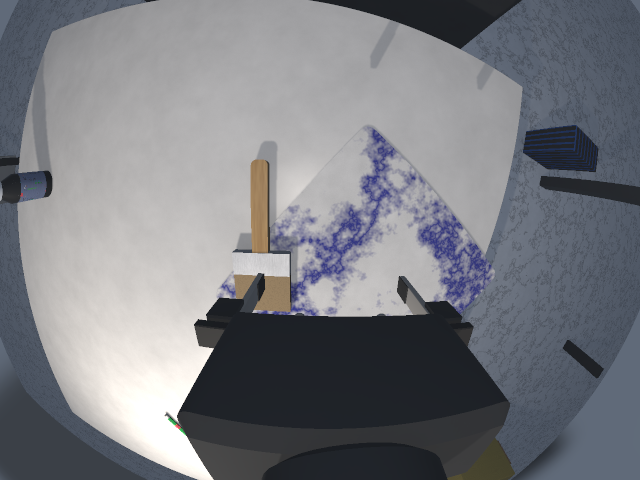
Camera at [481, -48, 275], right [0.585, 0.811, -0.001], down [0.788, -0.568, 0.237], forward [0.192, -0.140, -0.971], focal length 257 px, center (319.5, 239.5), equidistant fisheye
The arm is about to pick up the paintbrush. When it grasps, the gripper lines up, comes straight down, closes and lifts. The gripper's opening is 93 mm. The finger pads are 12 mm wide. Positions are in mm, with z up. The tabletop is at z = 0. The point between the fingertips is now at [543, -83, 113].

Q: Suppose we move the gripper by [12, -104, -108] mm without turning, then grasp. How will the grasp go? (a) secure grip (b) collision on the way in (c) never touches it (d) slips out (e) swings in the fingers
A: a
